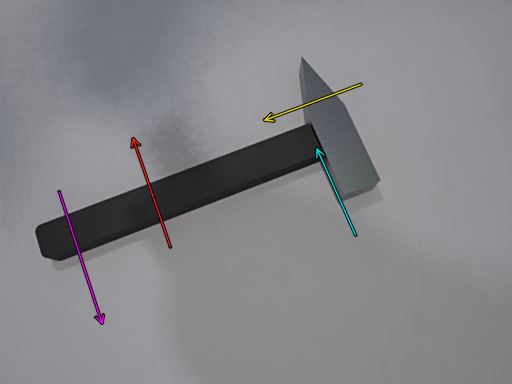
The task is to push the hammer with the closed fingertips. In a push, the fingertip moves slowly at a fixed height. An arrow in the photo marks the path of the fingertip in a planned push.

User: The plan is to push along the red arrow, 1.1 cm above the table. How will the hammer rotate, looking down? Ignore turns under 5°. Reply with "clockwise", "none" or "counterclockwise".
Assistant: clockwise
